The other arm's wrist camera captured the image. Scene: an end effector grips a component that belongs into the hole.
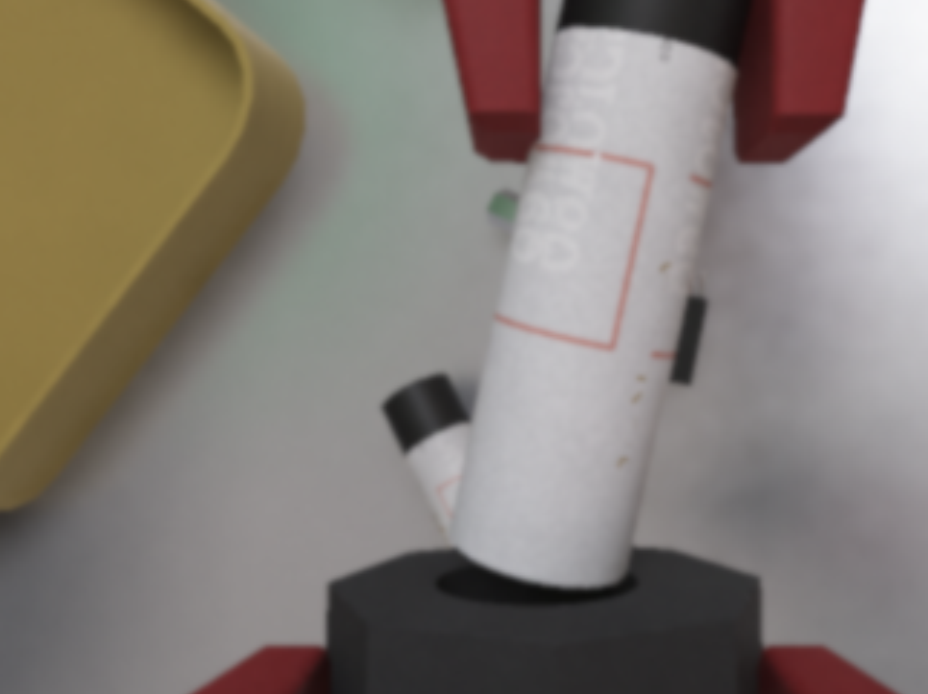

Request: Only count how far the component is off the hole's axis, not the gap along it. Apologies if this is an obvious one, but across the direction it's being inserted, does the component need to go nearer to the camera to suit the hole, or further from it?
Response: nearer
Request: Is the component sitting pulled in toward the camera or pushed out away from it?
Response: Pushed out away from the camera, 3 mm.
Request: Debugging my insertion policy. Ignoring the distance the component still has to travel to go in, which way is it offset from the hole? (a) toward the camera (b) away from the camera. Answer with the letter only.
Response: b
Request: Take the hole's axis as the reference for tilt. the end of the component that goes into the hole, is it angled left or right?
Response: left
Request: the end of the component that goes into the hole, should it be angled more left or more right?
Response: right
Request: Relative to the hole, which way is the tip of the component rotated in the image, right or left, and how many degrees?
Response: Left, 12.2 degrees
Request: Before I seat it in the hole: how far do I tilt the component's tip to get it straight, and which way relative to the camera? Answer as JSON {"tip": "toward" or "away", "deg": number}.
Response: {"tip": "toward", "deg": 8.2}
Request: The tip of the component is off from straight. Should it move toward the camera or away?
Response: toward
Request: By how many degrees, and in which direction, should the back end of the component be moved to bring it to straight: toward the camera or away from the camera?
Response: 8.2°, away from the camera
